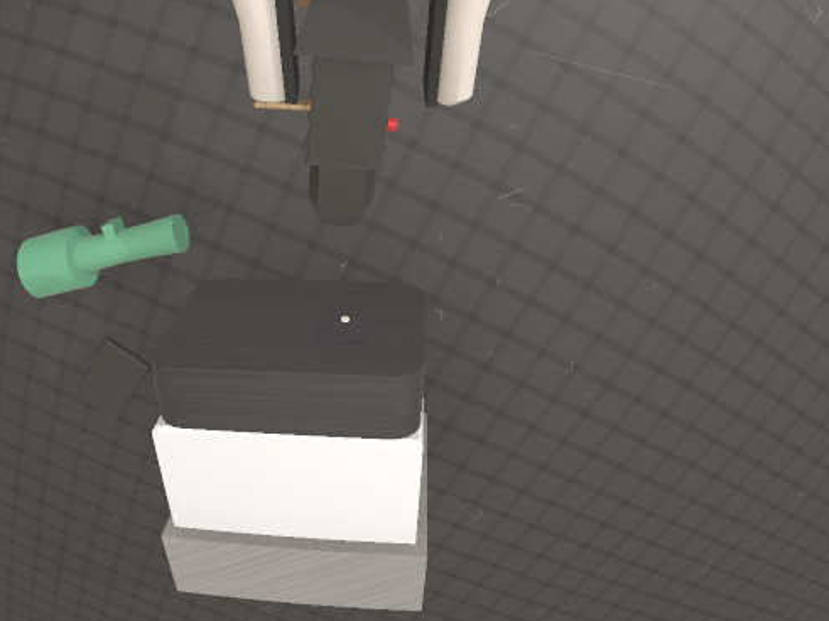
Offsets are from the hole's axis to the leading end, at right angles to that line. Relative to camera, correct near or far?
Far
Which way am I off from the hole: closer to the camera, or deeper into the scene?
Closer to the camera.
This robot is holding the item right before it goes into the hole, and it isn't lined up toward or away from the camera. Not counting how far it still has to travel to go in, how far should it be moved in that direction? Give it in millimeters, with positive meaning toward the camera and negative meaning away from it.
-2.4 mm
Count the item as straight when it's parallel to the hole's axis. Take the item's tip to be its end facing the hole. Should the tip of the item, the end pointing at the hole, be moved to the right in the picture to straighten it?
Yes
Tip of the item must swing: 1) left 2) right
2
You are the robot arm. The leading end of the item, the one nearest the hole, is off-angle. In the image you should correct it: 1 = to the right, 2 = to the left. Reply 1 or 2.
1
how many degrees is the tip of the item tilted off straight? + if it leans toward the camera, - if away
-8°
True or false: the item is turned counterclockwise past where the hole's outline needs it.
True
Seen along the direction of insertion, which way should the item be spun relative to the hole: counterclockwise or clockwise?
It should be spun clockwise.
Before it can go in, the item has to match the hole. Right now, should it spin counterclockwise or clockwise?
clockwise
